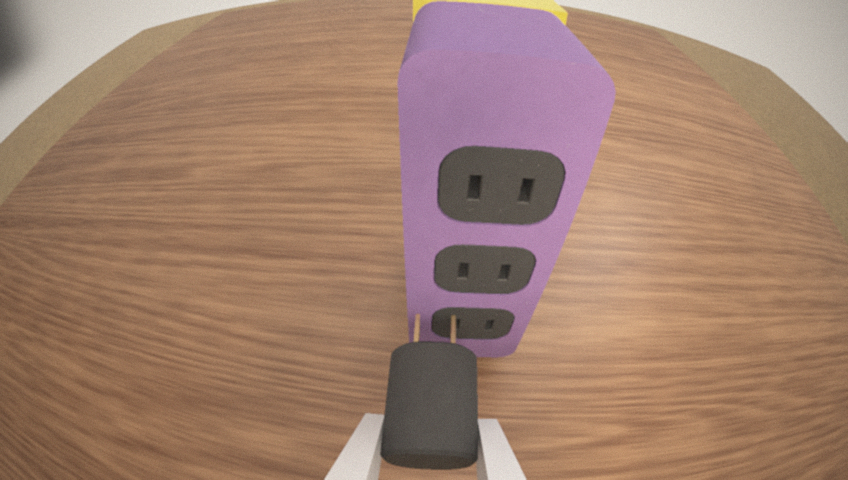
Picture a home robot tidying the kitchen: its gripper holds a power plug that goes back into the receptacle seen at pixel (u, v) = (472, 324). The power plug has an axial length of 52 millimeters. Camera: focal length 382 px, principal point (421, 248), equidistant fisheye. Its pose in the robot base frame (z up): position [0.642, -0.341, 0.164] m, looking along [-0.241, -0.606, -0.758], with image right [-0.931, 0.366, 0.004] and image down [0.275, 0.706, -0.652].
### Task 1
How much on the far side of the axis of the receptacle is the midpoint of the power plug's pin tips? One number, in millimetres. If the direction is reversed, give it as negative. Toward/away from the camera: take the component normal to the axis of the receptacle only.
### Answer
-5.1
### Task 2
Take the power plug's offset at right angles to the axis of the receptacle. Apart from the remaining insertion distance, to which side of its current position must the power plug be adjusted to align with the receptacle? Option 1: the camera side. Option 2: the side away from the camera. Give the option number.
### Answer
2
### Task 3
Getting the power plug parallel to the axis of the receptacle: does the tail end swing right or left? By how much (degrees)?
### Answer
0°
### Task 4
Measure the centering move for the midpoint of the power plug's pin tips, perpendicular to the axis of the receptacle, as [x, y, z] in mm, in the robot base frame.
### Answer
[-12.5, 5.8, -4.2]
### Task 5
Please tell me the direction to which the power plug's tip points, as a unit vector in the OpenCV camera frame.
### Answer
[0.06, -0.73, 0.68]
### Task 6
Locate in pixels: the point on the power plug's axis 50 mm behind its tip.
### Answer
(429, 455)
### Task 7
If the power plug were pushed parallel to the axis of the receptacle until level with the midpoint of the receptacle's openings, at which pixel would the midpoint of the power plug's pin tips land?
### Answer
(435, 317)
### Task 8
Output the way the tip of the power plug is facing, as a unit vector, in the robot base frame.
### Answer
[-0.42, -0.91, -0.04]
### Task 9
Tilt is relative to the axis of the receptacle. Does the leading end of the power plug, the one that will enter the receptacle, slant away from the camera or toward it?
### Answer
away
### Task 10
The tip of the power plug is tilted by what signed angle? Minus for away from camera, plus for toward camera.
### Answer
-3°
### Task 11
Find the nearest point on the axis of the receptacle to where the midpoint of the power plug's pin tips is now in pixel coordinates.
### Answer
(472, 325)
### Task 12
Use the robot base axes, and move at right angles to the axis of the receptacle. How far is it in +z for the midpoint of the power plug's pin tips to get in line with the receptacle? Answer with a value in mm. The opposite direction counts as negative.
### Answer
-4.2
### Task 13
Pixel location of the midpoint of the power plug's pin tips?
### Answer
(435, 318)
